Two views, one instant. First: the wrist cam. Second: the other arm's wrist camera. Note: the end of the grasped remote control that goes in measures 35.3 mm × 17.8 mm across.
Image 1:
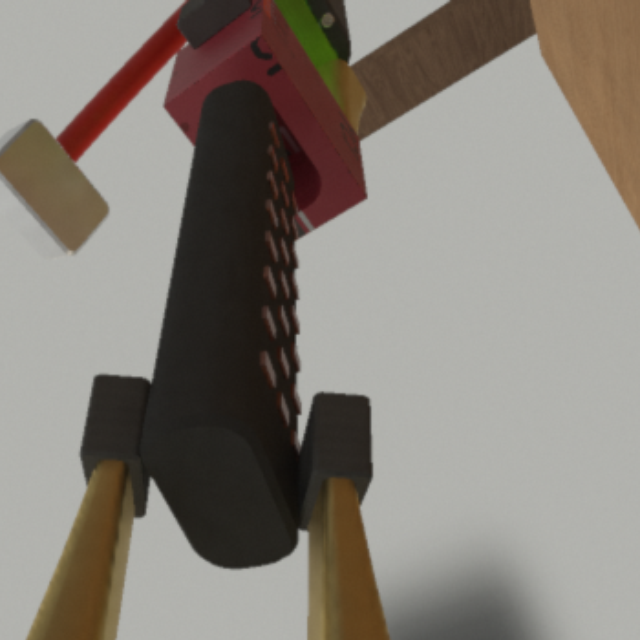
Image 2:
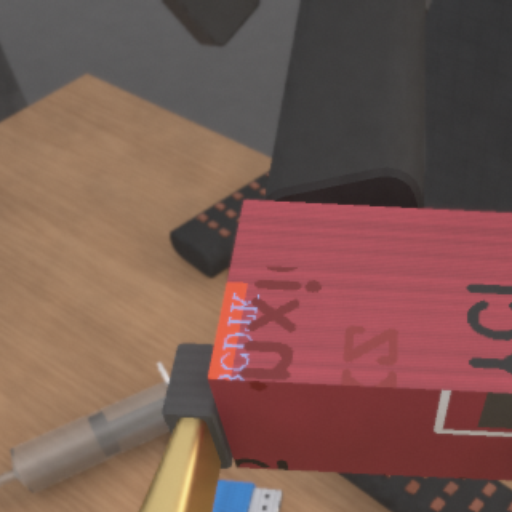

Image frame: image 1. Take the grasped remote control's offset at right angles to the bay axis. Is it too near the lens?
Yes
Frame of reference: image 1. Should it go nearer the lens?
No
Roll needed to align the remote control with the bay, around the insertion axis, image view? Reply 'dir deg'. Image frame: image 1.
ccw 18.1
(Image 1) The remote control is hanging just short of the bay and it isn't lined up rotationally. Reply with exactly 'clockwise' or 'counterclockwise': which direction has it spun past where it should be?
clockwise
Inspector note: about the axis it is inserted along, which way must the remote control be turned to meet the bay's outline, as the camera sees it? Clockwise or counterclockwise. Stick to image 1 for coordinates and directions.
counterclockwise
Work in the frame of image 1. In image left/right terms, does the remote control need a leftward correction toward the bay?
No
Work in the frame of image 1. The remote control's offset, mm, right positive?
-5 mm
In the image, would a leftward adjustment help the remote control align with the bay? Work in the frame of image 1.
No
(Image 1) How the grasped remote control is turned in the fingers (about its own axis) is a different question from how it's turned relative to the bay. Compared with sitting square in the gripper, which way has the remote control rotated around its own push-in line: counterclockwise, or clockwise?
It has rotated counterclockwise, by 21.5 degrees.
